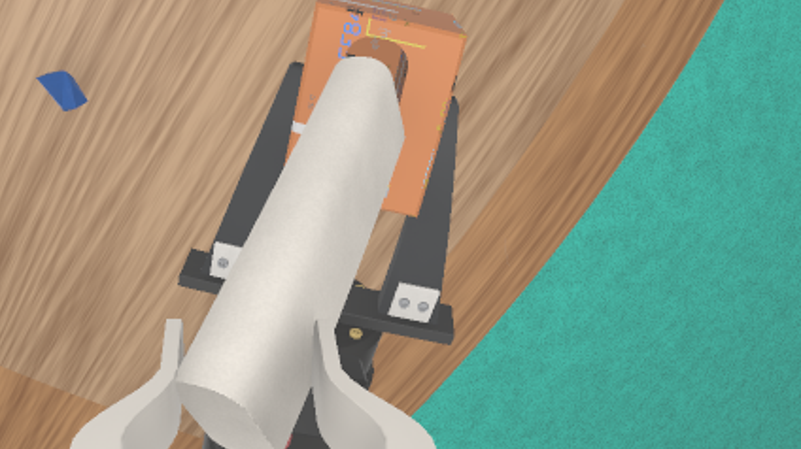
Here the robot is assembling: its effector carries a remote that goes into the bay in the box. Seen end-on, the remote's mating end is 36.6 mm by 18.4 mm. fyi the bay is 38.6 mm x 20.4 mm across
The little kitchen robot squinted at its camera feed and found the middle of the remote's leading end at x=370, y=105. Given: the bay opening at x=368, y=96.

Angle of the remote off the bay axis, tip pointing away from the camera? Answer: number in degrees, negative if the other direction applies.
-23

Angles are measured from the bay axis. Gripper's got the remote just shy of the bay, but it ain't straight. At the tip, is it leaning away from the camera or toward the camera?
Toward

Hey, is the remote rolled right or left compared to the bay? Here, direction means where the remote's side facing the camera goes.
left

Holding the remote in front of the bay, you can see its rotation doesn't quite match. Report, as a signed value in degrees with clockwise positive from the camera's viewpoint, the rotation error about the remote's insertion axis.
-21 degrees

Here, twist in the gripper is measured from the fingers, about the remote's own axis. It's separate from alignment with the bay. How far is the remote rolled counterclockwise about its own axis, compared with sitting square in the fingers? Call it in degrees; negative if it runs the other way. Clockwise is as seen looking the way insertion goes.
21

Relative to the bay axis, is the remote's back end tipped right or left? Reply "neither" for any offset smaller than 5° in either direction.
left

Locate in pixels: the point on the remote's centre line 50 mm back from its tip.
x=318, y=227

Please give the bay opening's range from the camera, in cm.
21.4 cm

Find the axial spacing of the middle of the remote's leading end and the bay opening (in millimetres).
8.5 mm

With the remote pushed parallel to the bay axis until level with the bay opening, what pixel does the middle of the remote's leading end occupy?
x=370, y=97
